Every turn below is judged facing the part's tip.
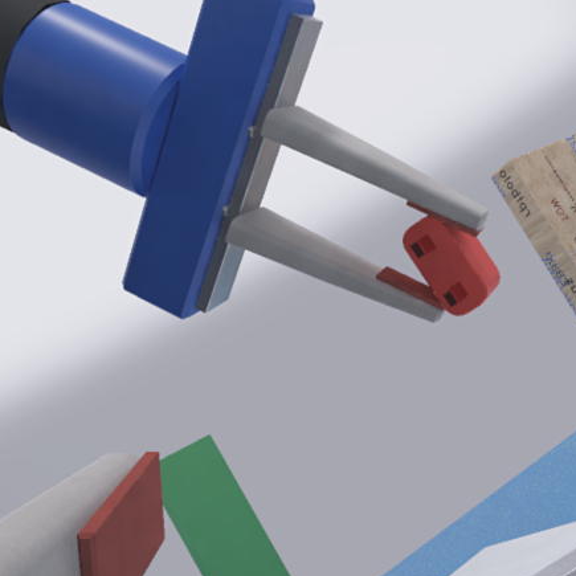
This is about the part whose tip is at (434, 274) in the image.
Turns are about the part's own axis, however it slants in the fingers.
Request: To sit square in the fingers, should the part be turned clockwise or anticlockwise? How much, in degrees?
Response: anticlockwise, 31 degrees
